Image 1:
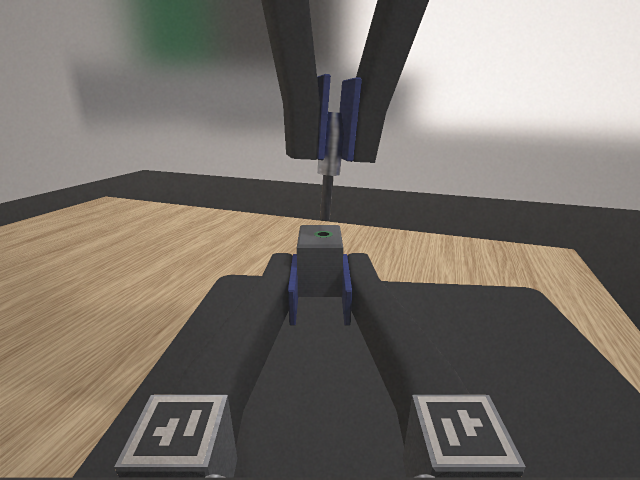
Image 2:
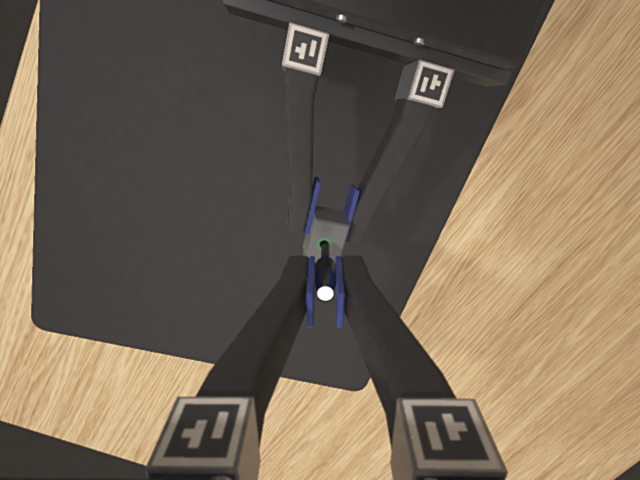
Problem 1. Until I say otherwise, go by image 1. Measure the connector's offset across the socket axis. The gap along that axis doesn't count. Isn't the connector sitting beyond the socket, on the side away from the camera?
No
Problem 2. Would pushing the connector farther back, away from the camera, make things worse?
No
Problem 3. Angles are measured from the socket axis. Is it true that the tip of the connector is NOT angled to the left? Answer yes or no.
no
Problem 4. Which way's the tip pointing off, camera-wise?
Toward the camera.
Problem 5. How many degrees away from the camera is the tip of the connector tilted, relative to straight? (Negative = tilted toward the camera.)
-3°
